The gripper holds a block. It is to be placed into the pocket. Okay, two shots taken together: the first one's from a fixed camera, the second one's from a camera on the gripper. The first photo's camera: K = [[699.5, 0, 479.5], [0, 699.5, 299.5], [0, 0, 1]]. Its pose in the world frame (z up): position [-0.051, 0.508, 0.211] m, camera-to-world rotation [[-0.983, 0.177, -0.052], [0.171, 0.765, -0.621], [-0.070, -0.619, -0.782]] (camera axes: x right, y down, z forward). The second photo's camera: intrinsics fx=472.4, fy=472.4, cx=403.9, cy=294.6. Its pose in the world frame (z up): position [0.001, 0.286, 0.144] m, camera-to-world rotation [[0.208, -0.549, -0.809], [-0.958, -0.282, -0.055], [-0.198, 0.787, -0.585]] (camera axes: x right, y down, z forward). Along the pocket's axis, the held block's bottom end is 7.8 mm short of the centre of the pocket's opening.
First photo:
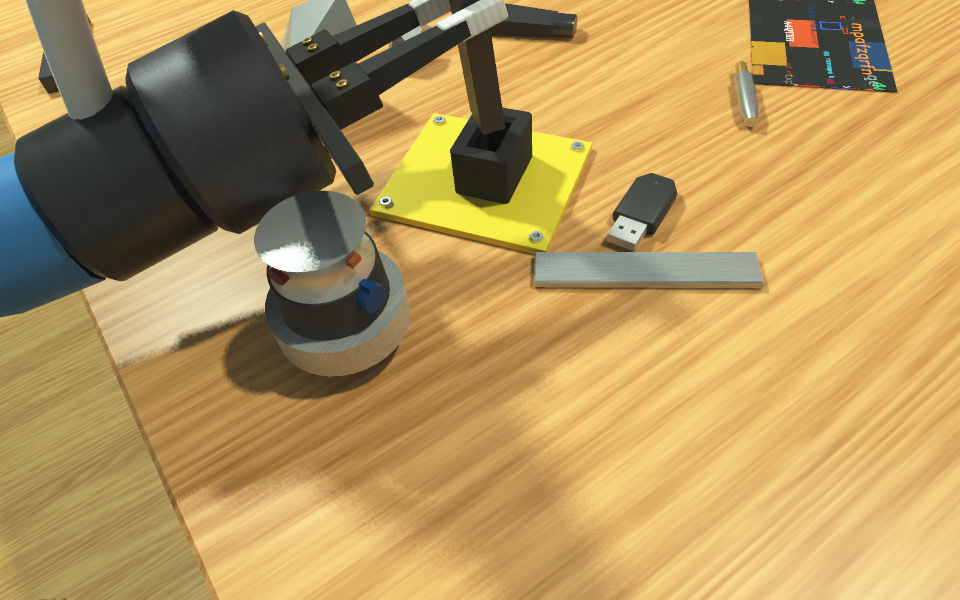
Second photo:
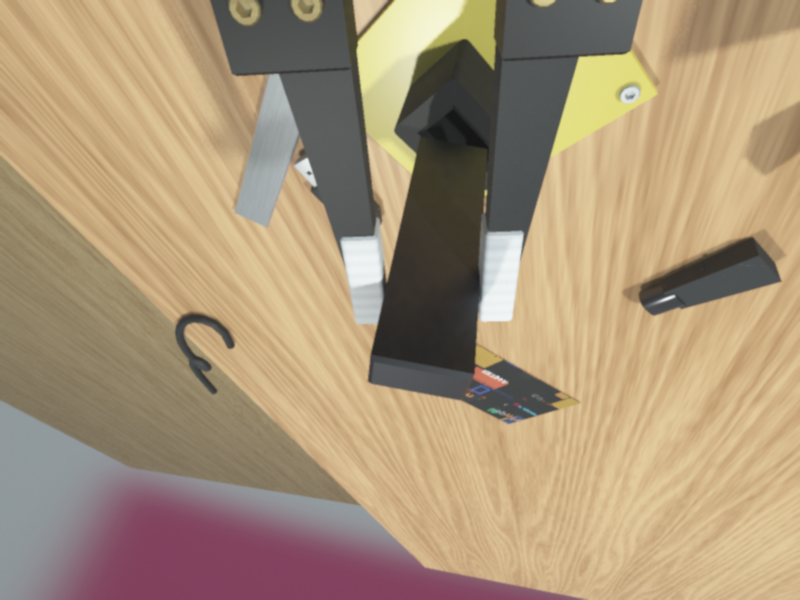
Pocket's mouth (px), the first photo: (491, 132)
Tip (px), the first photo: (487, 120)
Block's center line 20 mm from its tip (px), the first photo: (480, 77)
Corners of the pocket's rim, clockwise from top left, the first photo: (488, 115), (511, 119), (495, 149), (471, 144)
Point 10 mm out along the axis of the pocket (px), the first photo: (490, 112)
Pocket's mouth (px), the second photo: (461, 146)
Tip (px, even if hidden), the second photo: (450, 156)
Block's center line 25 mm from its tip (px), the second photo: (442, 213)
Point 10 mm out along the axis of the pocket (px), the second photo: (456, 168)
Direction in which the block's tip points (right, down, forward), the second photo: [0.14, -0.75, 0.64]
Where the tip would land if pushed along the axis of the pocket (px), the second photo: (454, 139)
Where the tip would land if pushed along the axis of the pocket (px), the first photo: (489, 136)

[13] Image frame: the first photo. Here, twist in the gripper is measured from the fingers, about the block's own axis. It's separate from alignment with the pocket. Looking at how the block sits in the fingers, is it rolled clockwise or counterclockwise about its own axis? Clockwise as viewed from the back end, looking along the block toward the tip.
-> Clockwise

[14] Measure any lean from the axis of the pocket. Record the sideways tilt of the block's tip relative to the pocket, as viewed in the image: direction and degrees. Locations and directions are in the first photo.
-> Right, 5°

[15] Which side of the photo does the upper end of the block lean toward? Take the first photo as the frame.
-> The left.

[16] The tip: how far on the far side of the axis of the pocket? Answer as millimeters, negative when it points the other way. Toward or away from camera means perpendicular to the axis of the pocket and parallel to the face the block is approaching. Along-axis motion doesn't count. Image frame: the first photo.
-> -2.7

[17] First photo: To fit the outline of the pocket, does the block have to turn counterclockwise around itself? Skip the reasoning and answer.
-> No

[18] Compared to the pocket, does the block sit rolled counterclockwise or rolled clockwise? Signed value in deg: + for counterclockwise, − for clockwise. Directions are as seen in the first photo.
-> 38

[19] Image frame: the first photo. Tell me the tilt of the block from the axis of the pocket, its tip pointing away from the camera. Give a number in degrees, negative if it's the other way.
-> -2

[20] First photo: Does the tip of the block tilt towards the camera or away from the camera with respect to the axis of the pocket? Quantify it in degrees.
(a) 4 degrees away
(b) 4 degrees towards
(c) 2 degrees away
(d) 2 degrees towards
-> d

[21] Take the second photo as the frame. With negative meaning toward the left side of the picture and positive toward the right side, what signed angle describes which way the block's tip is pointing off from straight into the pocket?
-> -3°
